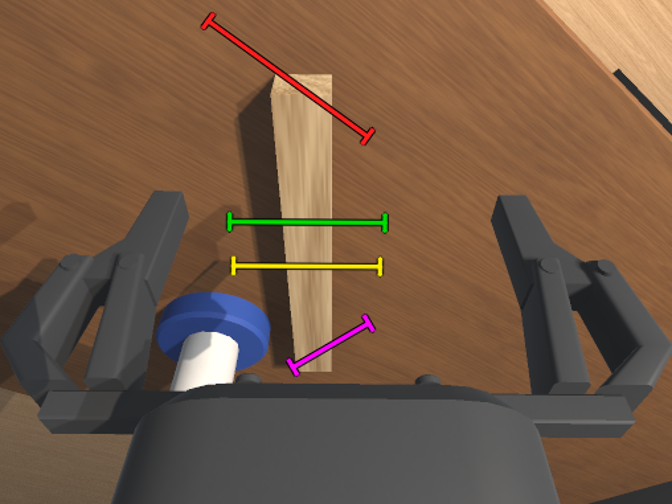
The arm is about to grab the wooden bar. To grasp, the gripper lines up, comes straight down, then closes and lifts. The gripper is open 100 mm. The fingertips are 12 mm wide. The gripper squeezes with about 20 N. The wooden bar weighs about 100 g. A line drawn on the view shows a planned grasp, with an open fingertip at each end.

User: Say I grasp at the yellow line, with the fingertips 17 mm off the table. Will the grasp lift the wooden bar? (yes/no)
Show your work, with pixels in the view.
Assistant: Open fingertips: (233, 265) and (380, 266)
Way in: clear.
The fingers overlap it by 4 mm from their tips.
Width at the pads: 29 mm
Once gripped, the pads press on it head-on.
Weight: about 100 g
Center of mass: (309, 258), 0 mm horizontally from the middle of where it's gripped
The pads can hold that.
Answer: yes
